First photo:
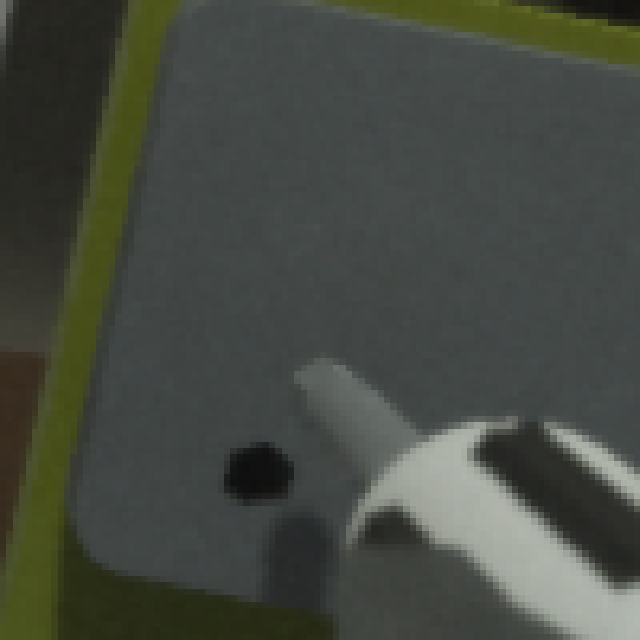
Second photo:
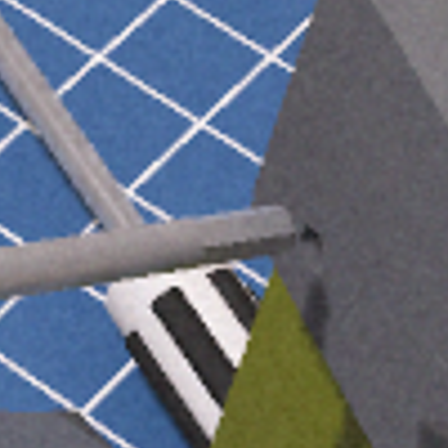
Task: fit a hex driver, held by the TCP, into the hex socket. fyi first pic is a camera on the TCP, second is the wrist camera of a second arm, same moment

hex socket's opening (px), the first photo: [258, 478]
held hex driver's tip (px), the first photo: [322, 393]
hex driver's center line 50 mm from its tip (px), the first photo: [436, 513]
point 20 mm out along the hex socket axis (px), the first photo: [296, 538]
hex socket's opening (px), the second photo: [312, 249]
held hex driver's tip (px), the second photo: [285, 228]
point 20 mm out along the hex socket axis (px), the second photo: [128, 286]
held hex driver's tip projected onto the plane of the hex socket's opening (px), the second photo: [338, 217]
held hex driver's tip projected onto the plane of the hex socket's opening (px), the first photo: [311, 378]

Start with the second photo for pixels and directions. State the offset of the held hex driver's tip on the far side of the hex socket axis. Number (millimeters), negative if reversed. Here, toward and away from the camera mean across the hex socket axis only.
-7

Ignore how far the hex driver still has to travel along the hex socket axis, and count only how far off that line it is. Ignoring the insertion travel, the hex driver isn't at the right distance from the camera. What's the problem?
It's too close to the camera.

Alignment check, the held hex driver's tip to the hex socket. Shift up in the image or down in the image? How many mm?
down, 3 mm

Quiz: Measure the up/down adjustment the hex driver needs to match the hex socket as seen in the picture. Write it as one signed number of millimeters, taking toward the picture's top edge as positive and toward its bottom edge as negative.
-3 mm

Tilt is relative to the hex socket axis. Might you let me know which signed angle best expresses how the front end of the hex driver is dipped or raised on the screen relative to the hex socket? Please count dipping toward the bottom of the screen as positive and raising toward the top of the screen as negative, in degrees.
+2°

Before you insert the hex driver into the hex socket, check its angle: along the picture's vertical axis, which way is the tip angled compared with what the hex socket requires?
Down

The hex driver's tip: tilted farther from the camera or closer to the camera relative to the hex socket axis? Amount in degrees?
farther, 1°

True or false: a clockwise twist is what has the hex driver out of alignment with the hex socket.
False

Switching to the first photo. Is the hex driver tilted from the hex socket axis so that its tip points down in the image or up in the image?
down

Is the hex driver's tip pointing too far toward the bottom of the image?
Yes

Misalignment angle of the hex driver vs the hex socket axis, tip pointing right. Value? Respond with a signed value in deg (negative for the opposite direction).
0
